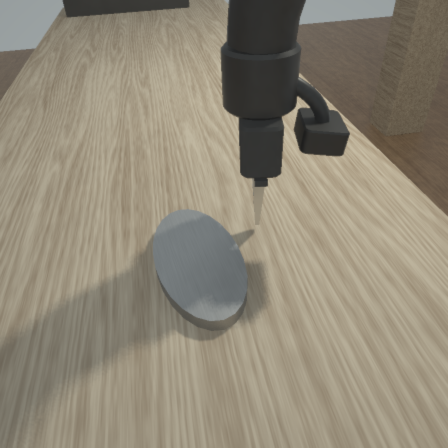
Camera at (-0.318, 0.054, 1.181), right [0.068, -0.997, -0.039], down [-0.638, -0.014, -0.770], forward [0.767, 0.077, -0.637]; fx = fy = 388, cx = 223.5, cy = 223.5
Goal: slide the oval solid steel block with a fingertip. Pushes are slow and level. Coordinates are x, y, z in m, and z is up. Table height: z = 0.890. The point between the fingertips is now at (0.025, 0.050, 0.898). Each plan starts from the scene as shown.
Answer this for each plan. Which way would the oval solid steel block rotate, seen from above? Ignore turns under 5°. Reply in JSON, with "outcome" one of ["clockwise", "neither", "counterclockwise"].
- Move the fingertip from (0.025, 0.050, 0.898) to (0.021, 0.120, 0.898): {"outcome": "counterclockwise"}
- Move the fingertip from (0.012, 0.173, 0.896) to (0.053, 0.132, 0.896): {"outcome": "clockwise"}
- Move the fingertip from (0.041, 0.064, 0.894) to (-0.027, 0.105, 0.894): {"outcome": "neither"}
